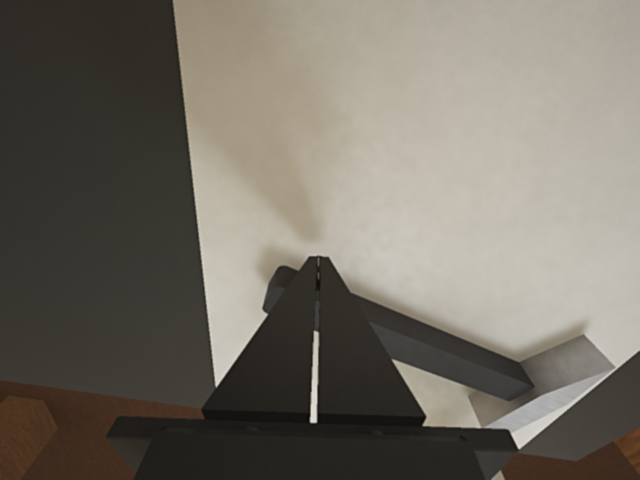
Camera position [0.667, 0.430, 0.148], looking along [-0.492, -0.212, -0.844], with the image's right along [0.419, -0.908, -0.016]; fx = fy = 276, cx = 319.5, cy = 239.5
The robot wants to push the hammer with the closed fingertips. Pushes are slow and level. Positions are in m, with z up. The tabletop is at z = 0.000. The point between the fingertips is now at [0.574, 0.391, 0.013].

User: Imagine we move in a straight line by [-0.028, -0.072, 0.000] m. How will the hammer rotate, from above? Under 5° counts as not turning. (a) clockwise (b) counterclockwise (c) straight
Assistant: c

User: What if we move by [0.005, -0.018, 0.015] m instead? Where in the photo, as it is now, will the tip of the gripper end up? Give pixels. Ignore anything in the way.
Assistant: [351, 282]

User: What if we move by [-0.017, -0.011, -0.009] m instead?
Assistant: [323, 278]

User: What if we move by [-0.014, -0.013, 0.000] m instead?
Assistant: [328, 285]

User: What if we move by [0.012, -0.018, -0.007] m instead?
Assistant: [353, 251]
